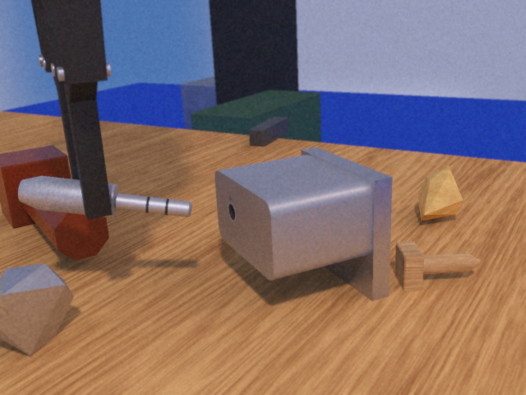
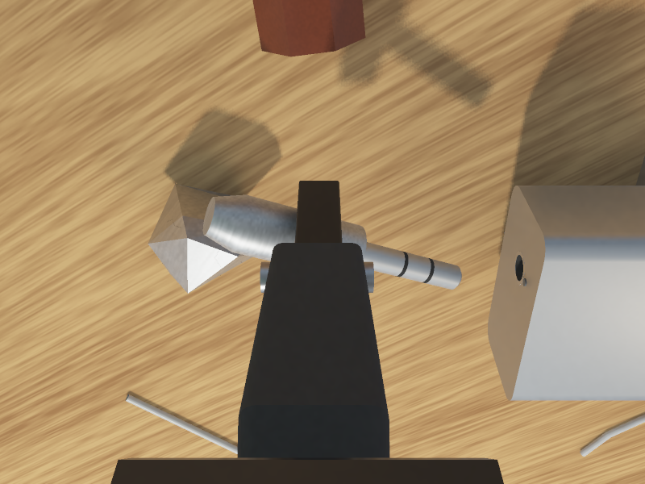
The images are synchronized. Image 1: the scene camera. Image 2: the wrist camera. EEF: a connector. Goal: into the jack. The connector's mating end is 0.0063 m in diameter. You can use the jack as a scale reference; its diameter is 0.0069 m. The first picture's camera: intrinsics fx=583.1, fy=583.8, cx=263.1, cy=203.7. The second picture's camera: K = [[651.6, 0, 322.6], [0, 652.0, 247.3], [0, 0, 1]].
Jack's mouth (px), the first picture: [231, 211]
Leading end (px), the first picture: [191, 209]
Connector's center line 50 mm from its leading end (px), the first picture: [63, 195]
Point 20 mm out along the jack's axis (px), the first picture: [185, 221]
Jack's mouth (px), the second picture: [519, 267]
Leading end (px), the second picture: [456, 278]
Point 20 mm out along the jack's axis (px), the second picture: [443, 267]
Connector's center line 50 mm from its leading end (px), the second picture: [275, 232]
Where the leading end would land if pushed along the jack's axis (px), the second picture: [523, 278]
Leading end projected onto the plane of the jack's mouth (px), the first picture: [231, 201]
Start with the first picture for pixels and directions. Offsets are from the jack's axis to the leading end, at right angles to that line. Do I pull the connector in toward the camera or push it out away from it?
Push it out away from the camera, 1.6 mm.
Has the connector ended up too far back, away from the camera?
No
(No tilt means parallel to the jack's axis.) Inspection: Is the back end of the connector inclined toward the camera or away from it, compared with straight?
The back end is inclined 19° away from the camera.
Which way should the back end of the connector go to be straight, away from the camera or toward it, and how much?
Toward the camera, 19 degrees.
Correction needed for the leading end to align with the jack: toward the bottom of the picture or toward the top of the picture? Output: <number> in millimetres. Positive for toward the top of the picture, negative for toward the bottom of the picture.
-4.2
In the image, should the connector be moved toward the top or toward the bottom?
Bottom
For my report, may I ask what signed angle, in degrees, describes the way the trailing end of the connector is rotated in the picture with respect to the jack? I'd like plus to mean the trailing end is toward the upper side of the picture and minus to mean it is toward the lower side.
+18°
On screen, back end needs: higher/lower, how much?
Lower, 18°
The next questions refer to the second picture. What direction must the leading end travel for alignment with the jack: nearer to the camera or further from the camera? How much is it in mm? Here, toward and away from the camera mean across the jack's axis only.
Further, 3.7 mm
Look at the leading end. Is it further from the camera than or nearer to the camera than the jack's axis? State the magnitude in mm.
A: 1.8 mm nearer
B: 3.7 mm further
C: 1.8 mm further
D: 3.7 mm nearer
D
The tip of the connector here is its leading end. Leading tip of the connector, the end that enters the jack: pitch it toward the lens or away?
Toward the lens
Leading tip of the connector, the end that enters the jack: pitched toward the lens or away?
Away
